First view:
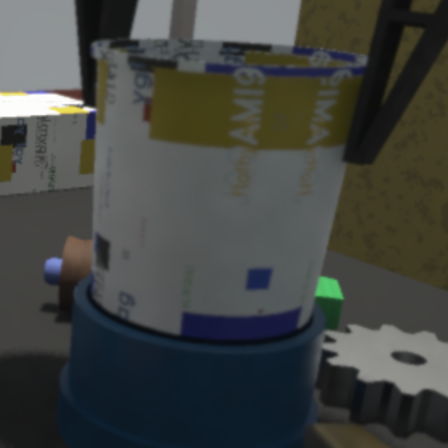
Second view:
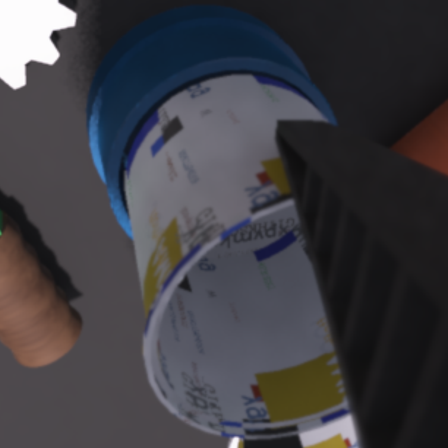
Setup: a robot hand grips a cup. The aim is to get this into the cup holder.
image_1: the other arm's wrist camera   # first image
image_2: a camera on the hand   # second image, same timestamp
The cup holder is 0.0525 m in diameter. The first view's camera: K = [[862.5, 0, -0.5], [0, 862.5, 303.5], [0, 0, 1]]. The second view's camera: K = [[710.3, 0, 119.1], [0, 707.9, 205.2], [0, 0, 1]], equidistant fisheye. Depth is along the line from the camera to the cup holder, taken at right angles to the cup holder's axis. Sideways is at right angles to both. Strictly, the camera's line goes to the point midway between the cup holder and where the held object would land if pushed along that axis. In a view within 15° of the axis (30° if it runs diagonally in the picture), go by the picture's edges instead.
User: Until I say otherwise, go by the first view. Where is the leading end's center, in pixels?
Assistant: (198, 295)

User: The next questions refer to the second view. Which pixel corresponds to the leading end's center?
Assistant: (230, 173)

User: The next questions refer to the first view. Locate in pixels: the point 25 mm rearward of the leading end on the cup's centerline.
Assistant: (211, 191)

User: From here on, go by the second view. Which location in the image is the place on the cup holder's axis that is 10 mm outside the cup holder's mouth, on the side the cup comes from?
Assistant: (239, 194)

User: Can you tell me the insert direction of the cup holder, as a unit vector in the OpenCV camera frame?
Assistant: [-0.12, -0.54, 0.83]

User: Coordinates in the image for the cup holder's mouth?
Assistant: (228, 172)

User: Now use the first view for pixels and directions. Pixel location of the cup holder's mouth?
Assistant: (197, 300)

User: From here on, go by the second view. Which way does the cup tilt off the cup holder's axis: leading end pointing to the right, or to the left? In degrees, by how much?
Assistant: 0°

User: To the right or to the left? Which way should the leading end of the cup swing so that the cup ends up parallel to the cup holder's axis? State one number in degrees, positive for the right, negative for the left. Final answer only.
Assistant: 0

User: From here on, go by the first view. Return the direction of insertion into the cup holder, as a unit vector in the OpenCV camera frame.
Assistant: [-0.04, 0.93, 0.37]

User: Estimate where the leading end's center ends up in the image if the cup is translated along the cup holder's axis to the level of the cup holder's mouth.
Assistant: (197, 300)

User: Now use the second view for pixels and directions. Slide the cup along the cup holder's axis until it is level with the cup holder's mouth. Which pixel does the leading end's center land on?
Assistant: (229, 171)

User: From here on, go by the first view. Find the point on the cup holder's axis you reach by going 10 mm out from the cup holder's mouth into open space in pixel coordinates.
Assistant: (202, 260)

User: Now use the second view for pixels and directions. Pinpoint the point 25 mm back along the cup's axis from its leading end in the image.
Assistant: (261, 234)

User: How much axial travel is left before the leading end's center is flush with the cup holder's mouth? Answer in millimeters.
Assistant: 1.3 mm
